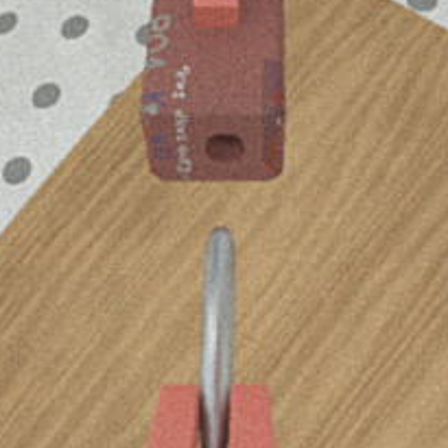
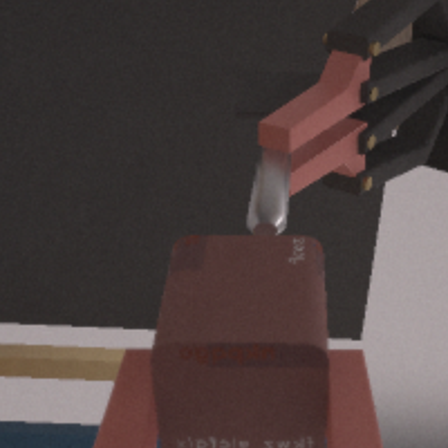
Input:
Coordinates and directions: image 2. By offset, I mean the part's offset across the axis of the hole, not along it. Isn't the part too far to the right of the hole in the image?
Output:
Yes
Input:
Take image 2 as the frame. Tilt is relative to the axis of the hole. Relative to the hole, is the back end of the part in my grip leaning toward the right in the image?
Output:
Yes
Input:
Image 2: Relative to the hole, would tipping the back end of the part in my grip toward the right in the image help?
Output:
No
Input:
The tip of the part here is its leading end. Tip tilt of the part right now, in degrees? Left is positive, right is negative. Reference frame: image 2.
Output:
+2°
